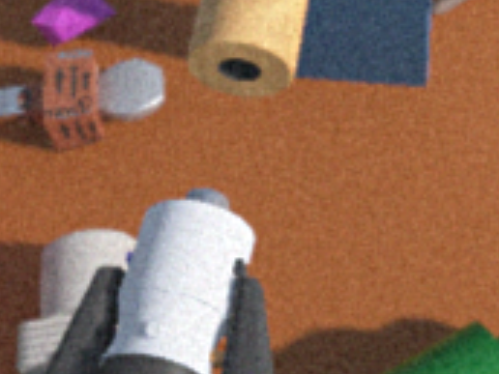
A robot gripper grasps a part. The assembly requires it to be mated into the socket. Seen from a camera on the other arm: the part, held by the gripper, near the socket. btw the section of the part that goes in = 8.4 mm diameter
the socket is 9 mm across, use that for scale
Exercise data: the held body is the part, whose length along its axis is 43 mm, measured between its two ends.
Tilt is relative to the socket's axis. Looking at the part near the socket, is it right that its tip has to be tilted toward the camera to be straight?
Yes
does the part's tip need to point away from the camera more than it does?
no
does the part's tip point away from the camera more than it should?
yes
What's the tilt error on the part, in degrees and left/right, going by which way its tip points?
4° right
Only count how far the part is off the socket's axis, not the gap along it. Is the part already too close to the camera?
Yes
